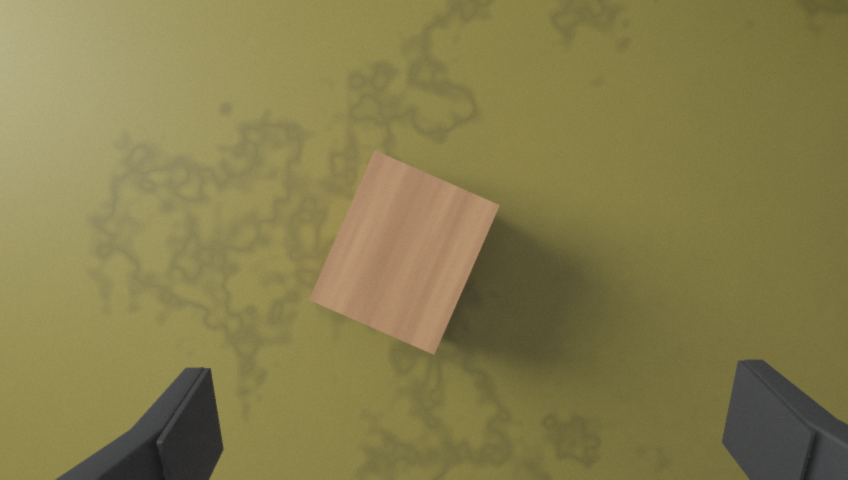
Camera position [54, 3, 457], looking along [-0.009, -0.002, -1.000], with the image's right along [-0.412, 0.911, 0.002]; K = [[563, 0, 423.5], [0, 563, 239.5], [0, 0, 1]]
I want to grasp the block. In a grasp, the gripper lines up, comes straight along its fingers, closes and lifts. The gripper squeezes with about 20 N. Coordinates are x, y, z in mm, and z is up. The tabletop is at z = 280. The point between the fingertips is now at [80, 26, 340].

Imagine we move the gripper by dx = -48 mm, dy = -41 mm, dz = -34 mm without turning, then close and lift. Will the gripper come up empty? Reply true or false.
true
